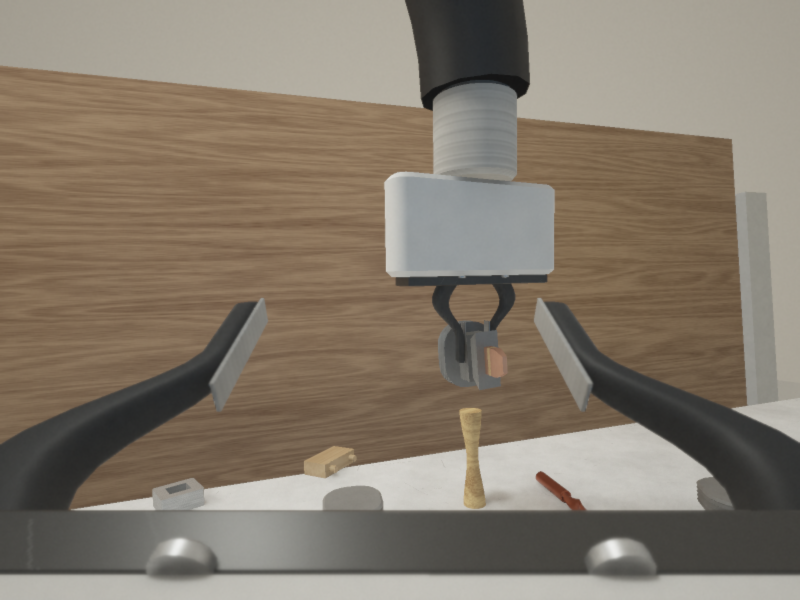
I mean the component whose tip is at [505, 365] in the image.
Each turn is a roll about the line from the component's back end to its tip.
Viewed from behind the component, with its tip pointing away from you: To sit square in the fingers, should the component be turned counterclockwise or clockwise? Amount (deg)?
4° counterclockwise
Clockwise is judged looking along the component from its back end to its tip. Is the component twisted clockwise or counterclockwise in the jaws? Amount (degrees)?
4° clockwise
